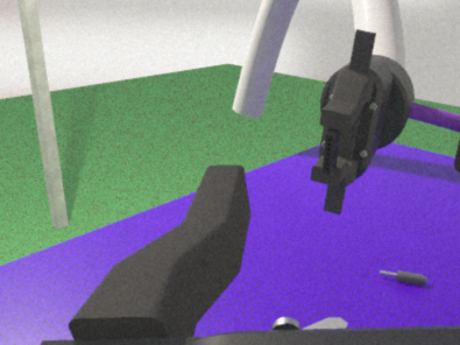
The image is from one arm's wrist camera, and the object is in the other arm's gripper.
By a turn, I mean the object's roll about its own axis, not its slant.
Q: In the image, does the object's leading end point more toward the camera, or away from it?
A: Toward

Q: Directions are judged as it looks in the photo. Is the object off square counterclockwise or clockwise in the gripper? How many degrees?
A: 4 degrees counterclockwise
